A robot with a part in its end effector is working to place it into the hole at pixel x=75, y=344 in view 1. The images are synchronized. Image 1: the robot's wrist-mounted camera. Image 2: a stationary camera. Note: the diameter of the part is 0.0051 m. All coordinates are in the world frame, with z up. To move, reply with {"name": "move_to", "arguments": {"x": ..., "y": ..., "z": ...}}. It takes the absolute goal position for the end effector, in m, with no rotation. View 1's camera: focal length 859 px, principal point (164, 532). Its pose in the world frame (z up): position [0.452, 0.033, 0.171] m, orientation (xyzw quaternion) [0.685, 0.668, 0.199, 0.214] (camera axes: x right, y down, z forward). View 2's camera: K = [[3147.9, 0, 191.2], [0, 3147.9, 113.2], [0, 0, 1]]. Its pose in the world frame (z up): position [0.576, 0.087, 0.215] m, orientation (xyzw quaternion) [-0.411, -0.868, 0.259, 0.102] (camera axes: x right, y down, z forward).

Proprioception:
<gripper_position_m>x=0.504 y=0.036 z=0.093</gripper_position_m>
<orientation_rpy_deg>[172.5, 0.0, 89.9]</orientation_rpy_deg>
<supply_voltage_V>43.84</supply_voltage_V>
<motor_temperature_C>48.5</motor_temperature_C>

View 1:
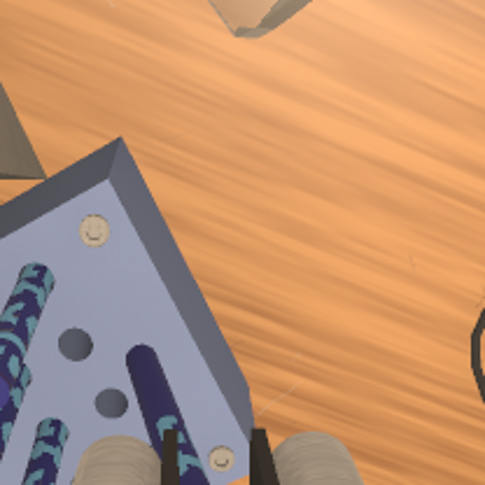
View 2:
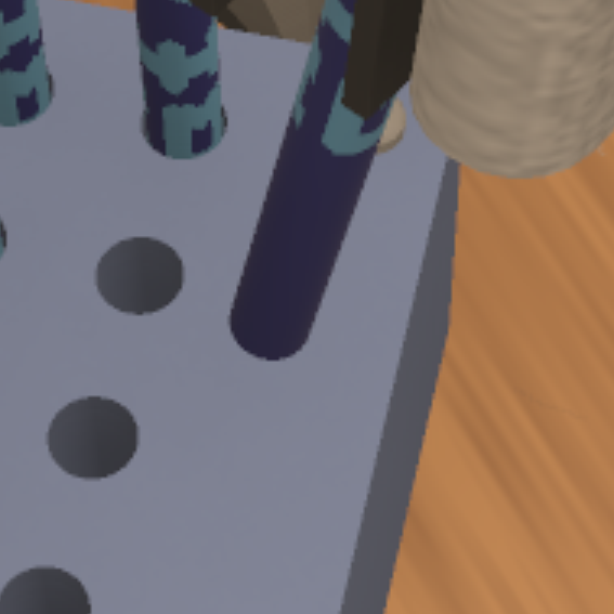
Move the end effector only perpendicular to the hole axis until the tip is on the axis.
{"name": "move_to", "arguments": {"x": 0.504, "y": 0.025, "z": 0.093}}
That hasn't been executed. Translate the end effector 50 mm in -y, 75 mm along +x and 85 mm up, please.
{"name": "move_to", "arguments": {"x": 0.579, "y": -0.014, "z": 0.178}}
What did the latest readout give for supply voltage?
43.84 V
